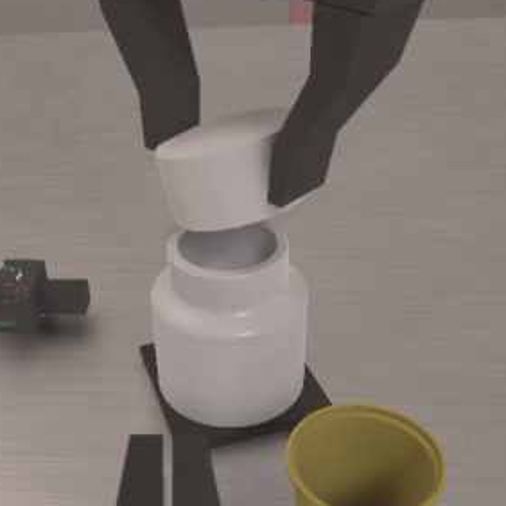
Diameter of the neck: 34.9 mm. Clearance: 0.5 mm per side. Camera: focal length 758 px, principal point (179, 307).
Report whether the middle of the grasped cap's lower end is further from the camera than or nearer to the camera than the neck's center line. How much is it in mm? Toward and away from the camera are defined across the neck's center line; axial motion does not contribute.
4 mm further
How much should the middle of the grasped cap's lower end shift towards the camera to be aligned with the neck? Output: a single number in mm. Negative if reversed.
4
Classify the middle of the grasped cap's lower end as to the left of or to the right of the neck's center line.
Right
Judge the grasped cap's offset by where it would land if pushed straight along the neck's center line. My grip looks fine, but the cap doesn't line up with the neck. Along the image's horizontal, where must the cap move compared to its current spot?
To the left of it.
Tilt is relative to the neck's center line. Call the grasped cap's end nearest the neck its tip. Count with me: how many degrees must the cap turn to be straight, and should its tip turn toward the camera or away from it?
10.0 degrees, away from the camera.
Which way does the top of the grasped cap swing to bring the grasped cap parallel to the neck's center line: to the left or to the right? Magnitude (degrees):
13.1° right
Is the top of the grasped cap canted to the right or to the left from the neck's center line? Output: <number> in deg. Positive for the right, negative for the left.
-13.1
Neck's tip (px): (227, 243)
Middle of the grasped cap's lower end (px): (242, 202)
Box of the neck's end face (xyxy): [169, 214, 286, 276]
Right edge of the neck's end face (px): (286, 241)
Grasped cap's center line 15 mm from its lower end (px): (229, 151)
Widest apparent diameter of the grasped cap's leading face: 141 px
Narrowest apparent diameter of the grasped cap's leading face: 43 px
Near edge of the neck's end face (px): (227, 276)
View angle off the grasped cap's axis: 72.1°
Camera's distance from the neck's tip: 21.7 cm
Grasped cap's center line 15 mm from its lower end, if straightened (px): (241, 152)
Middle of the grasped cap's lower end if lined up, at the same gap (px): (226, 210)
